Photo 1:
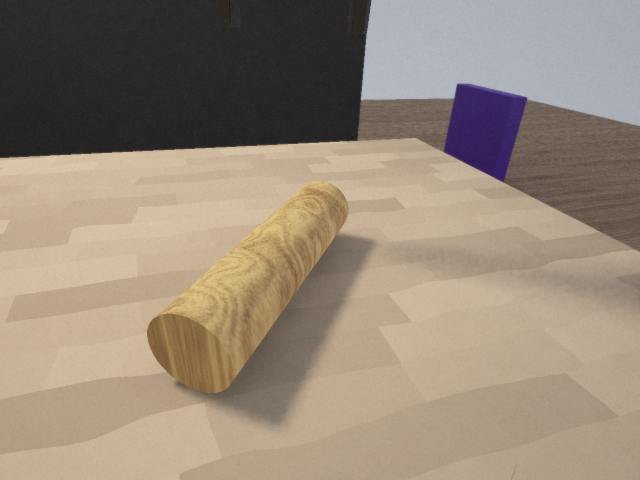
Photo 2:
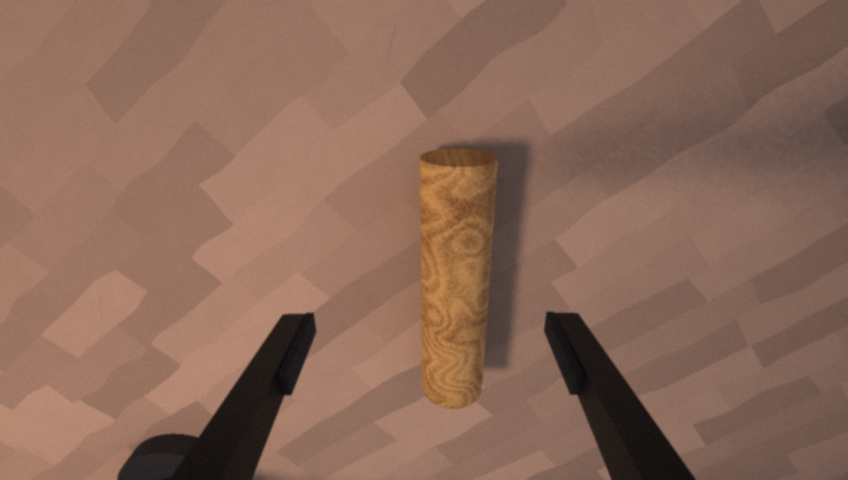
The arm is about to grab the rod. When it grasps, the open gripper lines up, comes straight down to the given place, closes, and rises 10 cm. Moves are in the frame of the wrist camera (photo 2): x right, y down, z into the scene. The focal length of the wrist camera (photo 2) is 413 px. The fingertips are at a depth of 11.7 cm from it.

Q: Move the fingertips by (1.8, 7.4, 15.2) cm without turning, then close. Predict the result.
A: It's held firmly, and lifts cleanly.

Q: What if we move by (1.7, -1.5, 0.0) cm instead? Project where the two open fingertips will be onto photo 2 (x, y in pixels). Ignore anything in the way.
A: (375, 267) and (604, 266)

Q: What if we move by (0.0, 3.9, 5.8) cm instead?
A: (351, 387) and (504, 386)

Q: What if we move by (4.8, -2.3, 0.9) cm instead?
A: (480, 239) and (694, 238)

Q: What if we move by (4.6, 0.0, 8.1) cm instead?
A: (454, 288) and (590, 287)

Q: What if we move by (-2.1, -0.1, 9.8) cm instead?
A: (325, 283) and (450, 282)

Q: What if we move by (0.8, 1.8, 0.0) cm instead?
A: (342, 385) and (571, 385)

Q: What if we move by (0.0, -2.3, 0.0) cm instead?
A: (315, 241) and (544, 240)
